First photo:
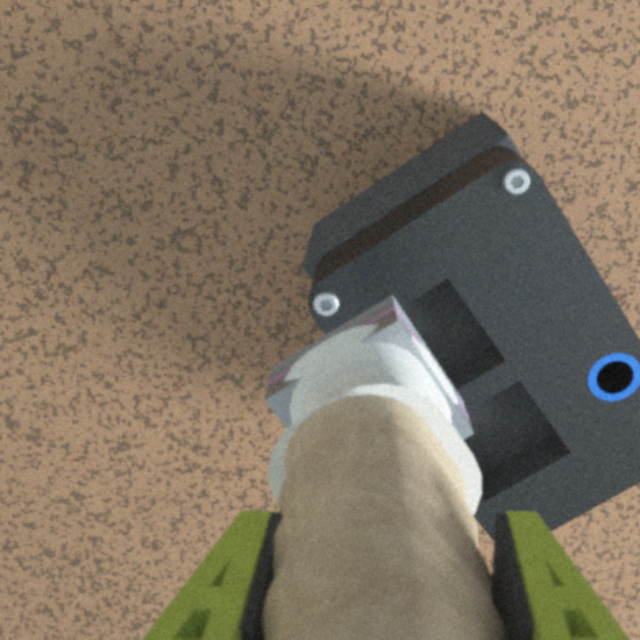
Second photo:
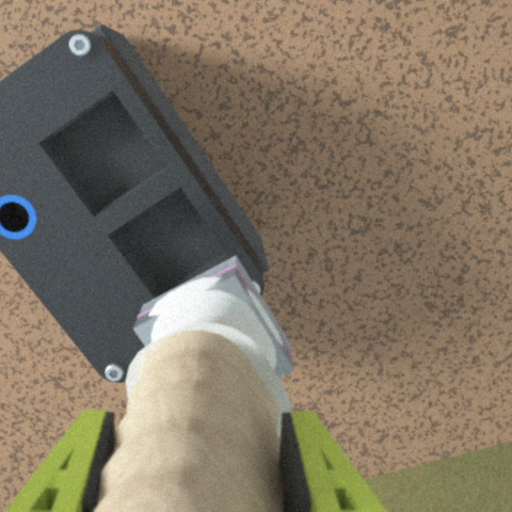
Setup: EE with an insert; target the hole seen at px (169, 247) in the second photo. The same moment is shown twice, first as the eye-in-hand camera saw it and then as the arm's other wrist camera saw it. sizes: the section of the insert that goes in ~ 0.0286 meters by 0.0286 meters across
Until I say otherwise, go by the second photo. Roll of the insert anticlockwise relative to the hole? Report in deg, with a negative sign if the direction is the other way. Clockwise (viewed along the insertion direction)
-3
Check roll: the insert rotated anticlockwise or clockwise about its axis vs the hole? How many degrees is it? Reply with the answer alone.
3° clockwise
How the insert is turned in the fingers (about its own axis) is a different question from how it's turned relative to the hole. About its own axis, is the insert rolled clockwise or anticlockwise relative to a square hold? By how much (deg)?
32° anticlockwise
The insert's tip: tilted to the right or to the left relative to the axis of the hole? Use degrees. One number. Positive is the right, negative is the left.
3
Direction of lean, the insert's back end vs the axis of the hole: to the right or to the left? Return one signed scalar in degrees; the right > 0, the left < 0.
-3
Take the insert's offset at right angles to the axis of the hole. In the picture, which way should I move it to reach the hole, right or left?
left
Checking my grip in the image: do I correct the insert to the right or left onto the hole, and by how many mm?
Left, 17 mm
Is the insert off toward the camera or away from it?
away
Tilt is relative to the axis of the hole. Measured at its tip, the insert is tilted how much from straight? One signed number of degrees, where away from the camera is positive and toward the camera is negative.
-2°
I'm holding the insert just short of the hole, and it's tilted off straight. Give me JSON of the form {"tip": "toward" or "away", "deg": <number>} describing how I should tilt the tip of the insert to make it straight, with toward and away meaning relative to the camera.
{"tip": "away", "deg": 2}
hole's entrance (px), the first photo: (431, 349)
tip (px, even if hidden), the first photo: (369, 380)
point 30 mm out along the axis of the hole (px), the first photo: (443, 418)
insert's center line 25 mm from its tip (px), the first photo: (375, 455)
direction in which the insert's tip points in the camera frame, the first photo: [-0.10, -0.28, 0.95]
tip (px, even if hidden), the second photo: (216, 321)
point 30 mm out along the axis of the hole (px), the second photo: (157, 284)
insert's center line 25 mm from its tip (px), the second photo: (210, 379)
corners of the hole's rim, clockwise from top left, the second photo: (107, 235), (180, 187), (230, 259), (158, 304)
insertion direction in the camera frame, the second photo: [0.01, -0.22, 0.98]
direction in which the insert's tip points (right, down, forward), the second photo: [0.06, -0.25, 0.96]
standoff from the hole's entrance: 30 mm
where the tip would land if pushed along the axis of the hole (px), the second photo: (217, 276)
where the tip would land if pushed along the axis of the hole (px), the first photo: (369, 315)
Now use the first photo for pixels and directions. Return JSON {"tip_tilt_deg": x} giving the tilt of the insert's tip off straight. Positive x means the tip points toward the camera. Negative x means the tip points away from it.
{"tip_tilt_deg": -2}
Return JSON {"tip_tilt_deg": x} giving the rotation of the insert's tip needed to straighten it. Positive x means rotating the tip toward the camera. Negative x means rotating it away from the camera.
{"tip_tilt_deg": 2}
